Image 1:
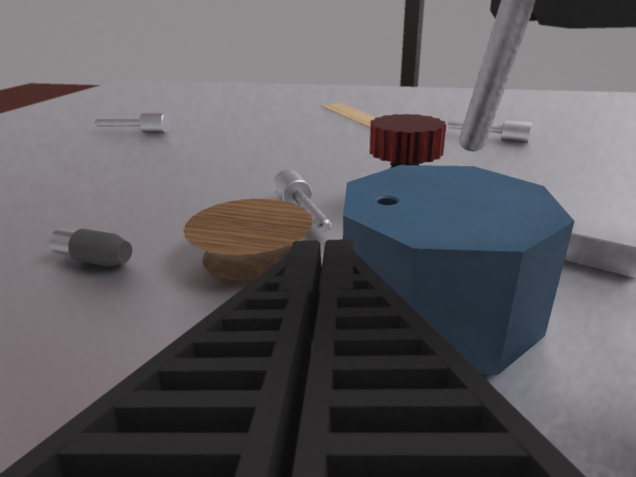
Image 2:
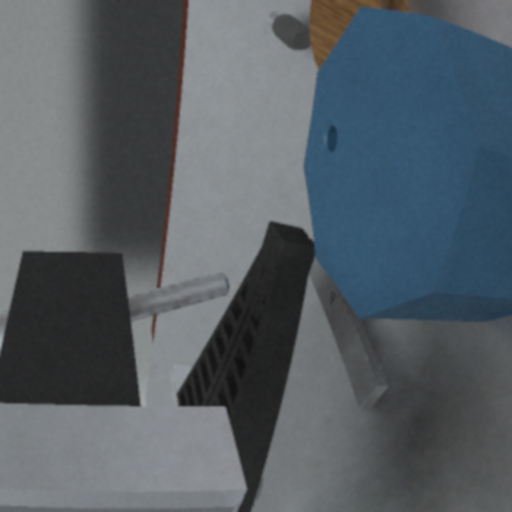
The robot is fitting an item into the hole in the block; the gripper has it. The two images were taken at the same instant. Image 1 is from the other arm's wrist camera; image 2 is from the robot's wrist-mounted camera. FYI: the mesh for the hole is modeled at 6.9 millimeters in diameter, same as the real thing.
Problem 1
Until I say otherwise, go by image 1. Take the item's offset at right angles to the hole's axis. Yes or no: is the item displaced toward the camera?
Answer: Yes
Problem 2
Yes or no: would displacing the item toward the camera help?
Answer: No
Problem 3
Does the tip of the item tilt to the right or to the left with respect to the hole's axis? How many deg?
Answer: Left, 8°
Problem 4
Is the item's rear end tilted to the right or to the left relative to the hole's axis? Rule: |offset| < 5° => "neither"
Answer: Right
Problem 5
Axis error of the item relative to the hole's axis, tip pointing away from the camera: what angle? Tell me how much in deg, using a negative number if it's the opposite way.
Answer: +14
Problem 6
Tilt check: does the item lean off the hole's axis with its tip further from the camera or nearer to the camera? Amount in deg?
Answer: Further, 14°
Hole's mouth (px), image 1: [387, 200]
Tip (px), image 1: [470, 146]
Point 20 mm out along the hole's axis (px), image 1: [390, 142]
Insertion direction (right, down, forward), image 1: [0.02, 0.89, 0.46]
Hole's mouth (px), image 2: [330, 138]
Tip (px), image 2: [226, 282]
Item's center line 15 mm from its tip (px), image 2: [170, 297]
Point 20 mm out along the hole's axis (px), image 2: [261, 130]
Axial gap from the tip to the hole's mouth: 29.4 mm
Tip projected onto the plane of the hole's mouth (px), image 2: [329, 285]
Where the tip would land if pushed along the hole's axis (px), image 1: [455, 253]
